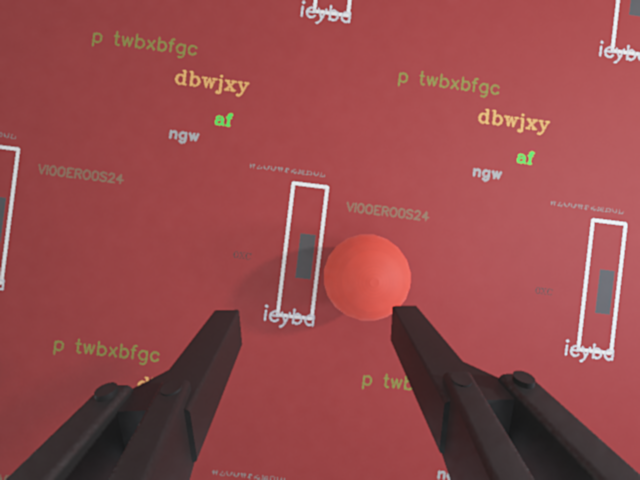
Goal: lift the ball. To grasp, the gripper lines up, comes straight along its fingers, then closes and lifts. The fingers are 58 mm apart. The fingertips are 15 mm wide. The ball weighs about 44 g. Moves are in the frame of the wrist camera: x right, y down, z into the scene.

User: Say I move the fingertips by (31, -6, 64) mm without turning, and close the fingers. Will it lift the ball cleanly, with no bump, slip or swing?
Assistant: Yes

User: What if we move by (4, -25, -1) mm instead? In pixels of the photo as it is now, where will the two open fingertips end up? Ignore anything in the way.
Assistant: (251, 262) and (402, 259)

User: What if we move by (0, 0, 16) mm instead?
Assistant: (250, 317) and (382, 313)

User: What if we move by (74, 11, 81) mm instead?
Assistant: (386, 308) and (473, 306)
